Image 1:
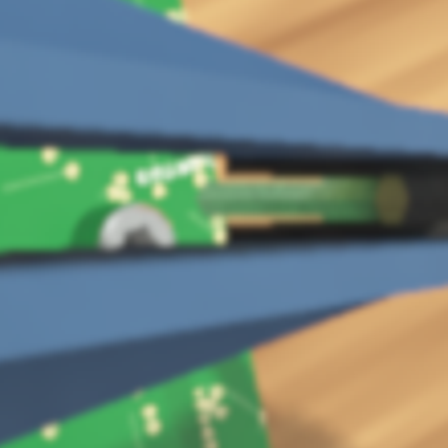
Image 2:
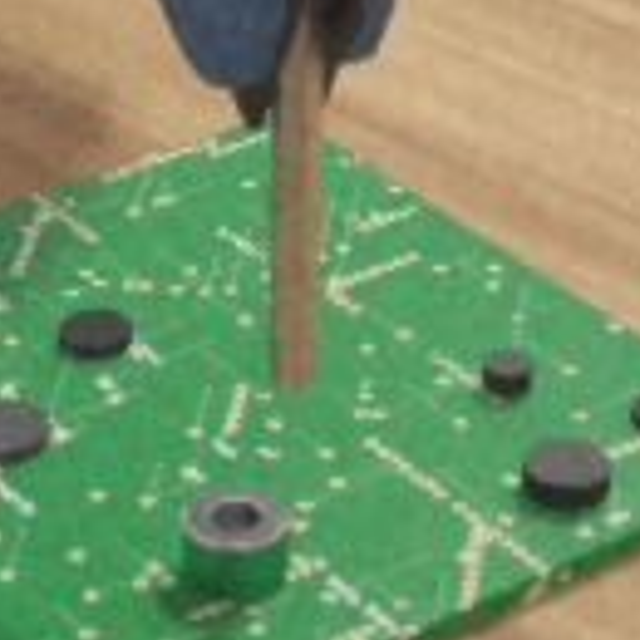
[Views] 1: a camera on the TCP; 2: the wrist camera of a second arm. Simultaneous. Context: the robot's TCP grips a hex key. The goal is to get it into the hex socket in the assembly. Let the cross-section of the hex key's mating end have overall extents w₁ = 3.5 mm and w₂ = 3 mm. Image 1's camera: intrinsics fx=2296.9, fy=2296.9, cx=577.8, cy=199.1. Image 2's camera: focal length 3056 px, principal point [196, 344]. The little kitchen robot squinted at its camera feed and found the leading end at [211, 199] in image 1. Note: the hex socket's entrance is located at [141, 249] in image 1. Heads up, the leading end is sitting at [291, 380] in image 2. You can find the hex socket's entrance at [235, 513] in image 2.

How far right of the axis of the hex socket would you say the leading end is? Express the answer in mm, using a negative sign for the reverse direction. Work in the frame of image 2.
4

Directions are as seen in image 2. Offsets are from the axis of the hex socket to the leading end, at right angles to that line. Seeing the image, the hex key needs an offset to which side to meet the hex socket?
The left

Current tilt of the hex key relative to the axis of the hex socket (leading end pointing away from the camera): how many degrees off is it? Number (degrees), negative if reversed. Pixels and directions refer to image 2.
0.5

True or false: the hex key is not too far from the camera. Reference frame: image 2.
False

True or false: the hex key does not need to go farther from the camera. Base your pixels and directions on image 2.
True

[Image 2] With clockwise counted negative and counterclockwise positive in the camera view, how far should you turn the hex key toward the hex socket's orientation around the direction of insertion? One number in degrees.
+13.2°

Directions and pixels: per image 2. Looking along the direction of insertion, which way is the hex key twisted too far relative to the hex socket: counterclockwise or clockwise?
clockwise
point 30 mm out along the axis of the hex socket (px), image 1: [360, 252]
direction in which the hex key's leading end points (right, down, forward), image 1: [-0.71, 0.00, 0.71]
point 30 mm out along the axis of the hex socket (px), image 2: [238, 147]
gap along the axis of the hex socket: 10 mm
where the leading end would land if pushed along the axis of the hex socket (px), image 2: [289, 501]
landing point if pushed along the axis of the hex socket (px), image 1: [141, 200]
